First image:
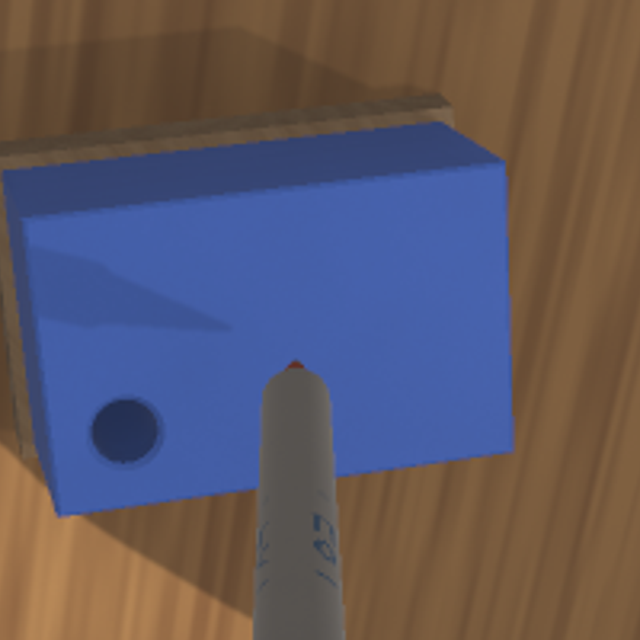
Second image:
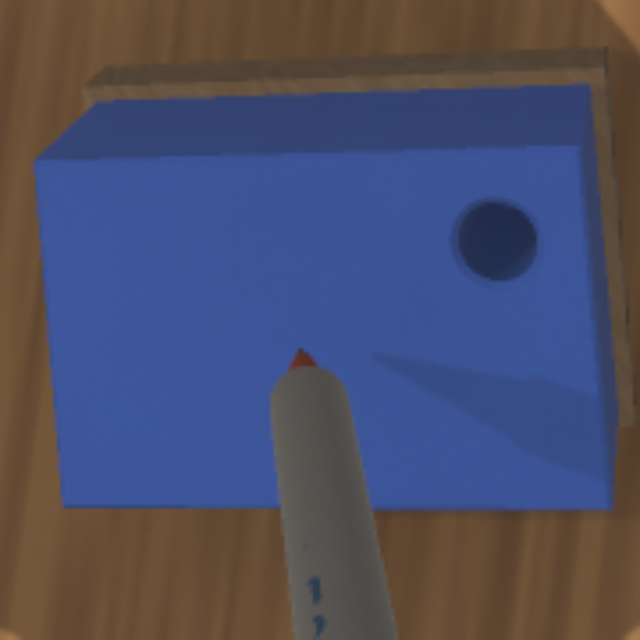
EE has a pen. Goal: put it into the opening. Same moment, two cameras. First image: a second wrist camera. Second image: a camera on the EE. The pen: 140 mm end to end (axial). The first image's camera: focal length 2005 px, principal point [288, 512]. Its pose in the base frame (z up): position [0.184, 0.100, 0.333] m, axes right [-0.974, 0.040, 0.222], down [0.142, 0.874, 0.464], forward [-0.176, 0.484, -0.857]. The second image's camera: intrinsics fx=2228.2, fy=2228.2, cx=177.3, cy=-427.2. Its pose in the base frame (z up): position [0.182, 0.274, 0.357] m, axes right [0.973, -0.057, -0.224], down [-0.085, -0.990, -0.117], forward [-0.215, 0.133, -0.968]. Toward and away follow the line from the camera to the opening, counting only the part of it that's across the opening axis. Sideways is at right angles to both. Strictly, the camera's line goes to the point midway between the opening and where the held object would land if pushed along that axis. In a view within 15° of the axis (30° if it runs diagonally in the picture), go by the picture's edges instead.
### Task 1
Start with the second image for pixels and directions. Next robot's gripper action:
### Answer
Tilt the pen's rear end 12° left and 5° away from the camera, pivoting on its leading end. Shift the pen 17.3 mm right and 18.9 mm towards the camera. Then slide it straight in.
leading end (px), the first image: [295, 362]
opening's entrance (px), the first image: [125, 433]
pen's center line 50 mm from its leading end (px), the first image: [297, 490]
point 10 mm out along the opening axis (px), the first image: [135, 456]
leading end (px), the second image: [301, 352]
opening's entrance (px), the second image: [497, 243]
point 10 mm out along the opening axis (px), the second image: [490, 269]
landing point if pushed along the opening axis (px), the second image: [312, 328]
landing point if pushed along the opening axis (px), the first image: [282, 345]
